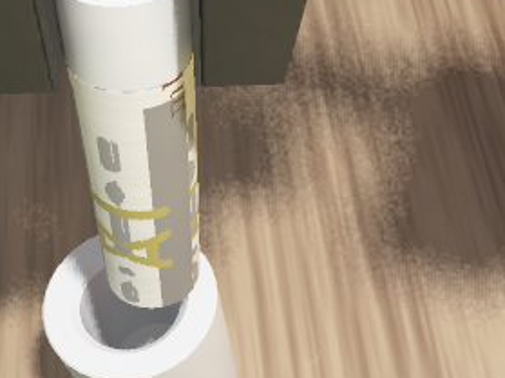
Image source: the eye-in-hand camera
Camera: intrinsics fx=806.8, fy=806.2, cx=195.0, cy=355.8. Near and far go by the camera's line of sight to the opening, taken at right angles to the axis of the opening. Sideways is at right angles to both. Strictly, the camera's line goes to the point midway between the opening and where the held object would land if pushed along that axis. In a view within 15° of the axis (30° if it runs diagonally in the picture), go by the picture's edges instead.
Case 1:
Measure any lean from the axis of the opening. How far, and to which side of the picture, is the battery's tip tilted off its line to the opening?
9° to the left
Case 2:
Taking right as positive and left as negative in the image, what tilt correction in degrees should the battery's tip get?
9°
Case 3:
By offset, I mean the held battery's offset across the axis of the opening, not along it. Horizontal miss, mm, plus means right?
5.3 mm
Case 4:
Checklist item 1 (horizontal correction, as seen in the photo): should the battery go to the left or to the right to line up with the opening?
Left
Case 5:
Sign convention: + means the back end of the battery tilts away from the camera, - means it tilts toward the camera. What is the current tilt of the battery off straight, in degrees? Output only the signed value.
+5
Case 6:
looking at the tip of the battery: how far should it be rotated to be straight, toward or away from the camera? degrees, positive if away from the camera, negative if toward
+5°
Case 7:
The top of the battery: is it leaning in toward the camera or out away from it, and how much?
Out away from the camera, 5 degrees
